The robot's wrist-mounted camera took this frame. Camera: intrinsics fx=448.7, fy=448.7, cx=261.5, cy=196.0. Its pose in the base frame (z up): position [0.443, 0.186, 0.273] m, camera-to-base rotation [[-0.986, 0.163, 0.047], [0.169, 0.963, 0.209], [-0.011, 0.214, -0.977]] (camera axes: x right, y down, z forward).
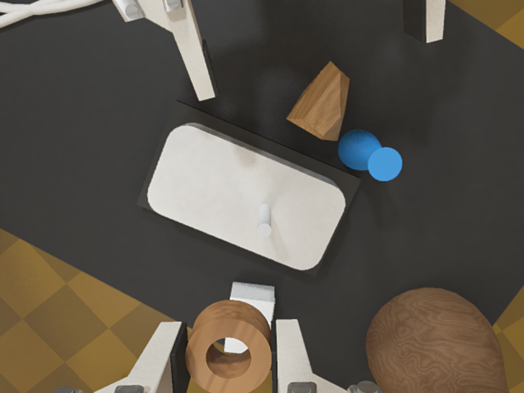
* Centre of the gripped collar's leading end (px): [231, 336]
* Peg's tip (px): [264, 230]
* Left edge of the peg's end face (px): [257, 229]
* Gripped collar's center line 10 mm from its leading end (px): [229, 352]
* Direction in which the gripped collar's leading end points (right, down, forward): [0.01, -0.21, 0.98]
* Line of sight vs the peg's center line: 17°
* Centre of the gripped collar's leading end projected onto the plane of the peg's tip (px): [242, 263]
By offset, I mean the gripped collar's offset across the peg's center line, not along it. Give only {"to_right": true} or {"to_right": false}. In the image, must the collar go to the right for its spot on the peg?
{"to_right": true}
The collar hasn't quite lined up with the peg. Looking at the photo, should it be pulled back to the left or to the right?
It should be pulled back to the right.
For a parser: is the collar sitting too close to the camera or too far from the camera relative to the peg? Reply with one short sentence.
It is too far from the camera.
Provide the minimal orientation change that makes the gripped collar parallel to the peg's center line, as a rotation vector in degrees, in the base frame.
[0, 0, 0]
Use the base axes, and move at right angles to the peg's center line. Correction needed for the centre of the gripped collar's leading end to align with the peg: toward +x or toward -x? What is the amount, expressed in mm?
-x, 12.9 mm
